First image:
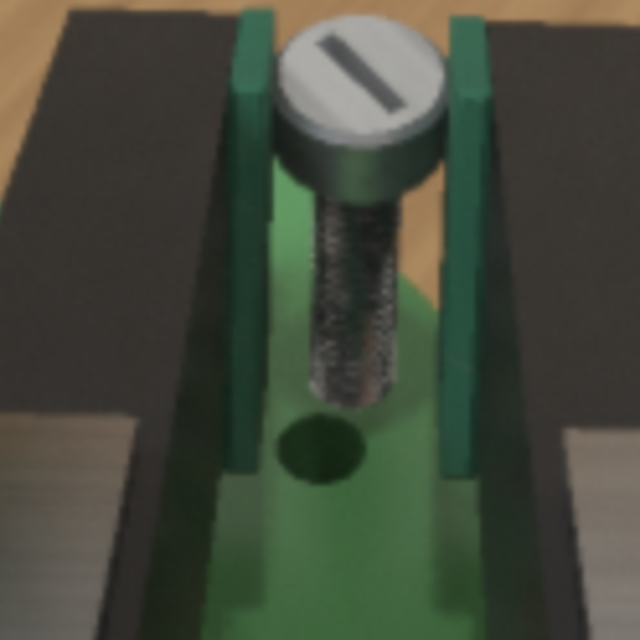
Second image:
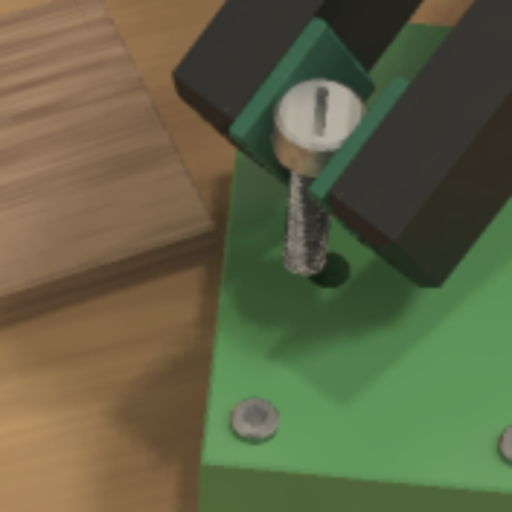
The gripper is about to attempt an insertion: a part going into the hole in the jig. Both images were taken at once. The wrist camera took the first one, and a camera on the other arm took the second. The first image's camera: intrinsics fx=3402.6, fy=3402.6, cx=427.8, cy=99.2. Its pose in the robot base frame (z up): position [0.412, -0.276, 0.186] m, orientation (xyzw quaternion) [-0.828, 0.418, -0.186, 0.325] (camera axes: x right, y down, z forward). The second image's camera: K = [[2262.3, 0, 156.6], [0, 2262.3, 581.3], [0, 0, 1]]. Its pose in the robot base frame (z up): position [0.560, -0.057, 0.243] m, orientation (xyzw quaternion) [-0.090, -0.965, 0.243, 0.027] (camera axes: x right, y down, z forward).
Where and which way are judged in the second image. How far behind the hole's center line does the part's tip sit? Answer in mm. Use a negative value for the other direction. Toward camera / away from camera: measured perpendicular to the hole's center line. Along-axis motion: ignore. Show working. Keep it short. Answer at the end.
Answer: The second image: lower end at (304, 258), hole at (328, 269)
The first image: lower end at (351, 378), hole at (320, 449)
Let g be the gap along the axis, d the offset away from the second image's camera, and s the offset to the right in the second image
s ≈ -2.9 mm
In the second image it looks 0.9 mm out along the axis: 0.59 g + 0.8 d + 0.01 s = 0.9
In the first image it looks 4.1 mm out along the axis: 0.62 g - 0.64 d - 0.46 s = 4.1
Solving: g = 3.2 mm, d = -1.2 mm
=> -1.2
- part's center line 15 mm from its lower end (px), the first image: (357, 204)
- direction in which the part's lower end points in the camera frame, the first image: [-0.04, 0.69, 0.72]
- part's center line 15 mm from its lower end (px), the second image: (313, 174)
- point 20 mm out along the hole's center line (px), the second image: (342, 158)
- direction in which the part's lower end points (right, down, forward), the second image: [-0.01, 0.48, 0.88]
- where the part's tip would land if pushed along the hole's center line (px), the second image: (302, 275)
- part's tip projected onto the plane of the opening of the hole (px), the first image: (350, 413)
